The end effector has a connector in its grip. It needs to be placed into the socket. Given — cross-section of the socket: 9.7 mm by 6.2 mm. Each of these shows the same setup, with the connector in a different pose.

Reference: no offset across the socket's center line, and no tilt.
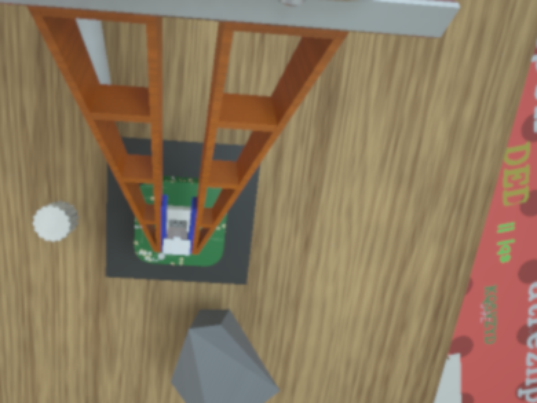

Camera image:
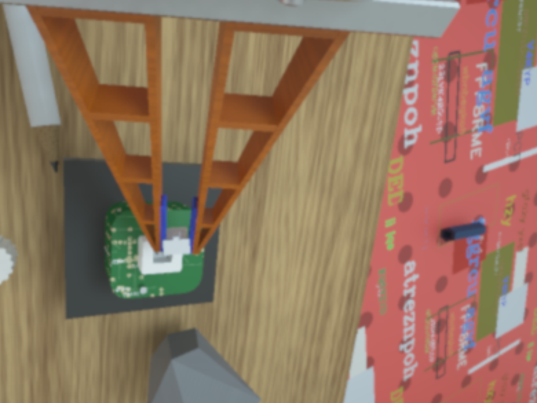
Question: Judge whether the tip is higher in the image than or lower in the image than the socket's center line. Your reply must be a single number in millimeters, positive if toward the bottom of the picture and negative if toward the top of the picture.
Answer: -12.2
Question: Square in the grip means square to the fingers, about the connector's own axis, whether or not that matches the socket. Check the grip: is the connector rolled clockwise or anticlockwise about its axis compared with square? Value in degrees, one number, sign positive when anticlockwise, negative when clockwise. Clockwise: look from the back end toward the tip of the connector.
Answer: 8
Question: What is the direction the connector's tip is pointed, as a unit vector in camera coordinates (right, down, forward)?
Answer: [-0.02, -0.22, 0.97]

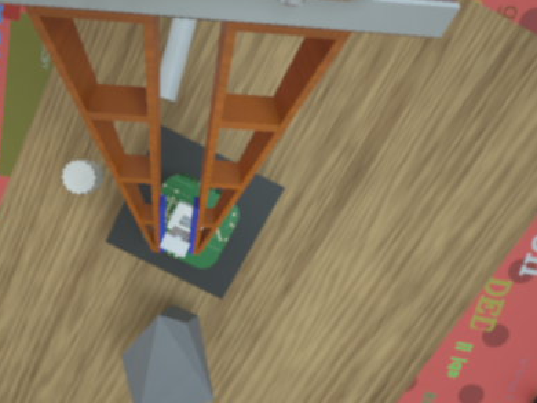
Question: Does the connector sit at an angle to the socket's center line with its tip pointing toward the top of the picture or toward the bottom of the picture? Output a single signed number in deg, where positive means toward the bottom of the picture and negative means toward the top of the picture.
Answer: 1
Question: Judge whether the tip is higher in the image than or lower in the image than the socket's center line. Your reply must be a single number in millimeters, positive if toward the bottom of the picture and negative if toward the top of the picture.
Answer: -0.9
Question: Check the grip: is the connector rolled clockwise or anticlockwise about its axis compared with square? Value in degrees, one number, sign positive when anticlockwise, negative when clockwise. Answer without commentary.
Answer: -21
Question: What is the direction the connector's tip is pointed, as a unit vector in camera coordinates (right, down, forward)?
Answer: [0.09, -0.16, 0.98]
